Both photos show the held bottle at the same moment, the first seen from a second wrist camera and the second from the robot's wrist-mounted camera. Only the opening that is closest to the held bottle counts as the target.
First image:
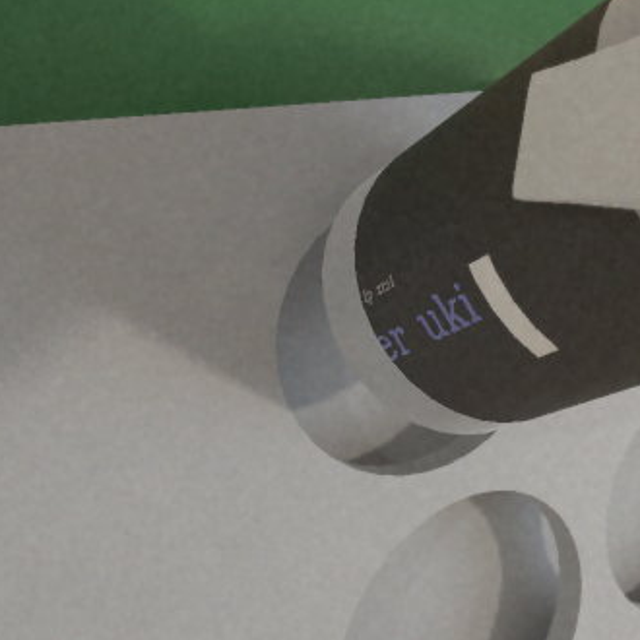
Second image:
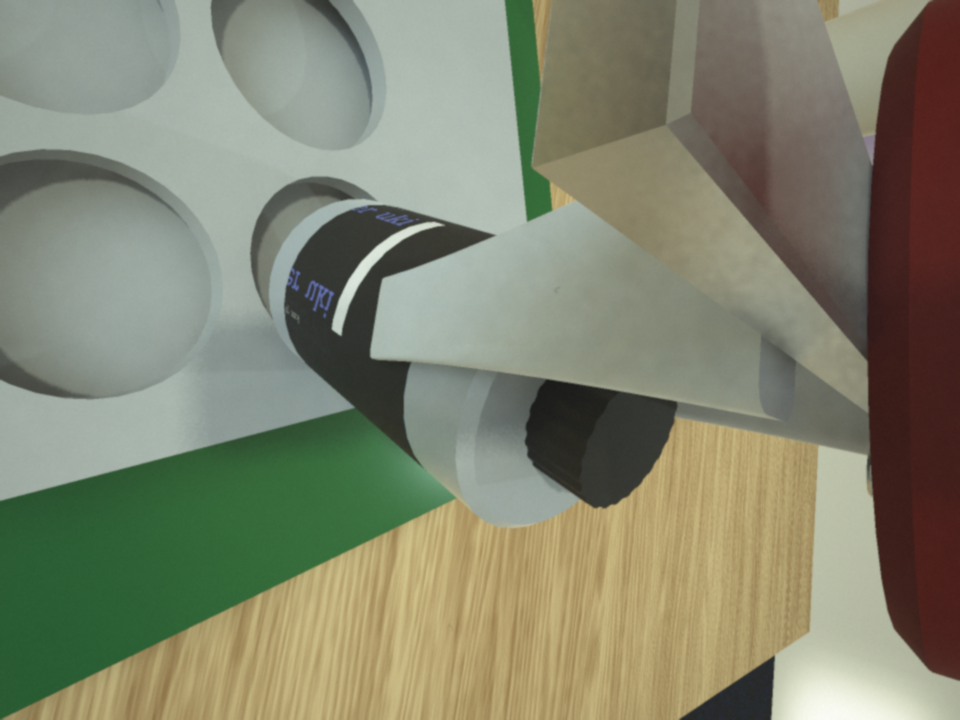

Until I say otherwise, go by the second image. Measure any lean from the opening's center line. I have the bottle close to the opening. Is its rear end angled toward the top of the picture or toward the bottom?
Bottom
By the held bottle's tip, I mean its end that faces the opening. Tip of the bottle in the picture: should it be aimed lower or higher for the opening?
lower
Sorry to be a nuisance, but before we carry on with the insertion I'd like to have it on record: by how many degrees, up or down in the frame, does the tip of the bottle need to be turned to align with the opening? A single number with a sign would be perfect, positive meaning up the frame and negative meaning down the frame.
-18.5°
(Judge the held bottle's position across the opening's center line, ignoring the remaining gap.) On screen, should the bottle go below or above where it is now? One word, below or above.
above
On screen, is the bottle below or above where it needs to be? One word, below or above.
below
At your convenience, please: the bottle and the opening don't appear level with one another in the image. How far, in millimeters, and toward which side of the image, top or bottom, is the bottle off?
Toward the bottom, 6.8 mm
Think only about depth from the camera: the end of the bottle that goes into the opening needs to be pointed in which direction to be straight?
Toward the camera
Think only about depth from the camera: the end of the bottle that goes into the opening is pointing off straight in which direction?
Away from the camera
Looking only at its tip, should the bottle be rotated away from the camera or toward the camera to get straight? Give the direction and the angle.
Toward the camera, 9.7°
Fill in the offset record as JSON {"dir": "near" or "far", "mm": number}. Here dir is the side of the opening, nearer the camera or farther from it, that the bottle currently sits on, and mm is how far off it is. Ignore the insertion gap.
{"dir": "near", "mm": 2.7}
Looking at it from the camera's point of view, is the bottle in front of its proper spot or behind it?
front
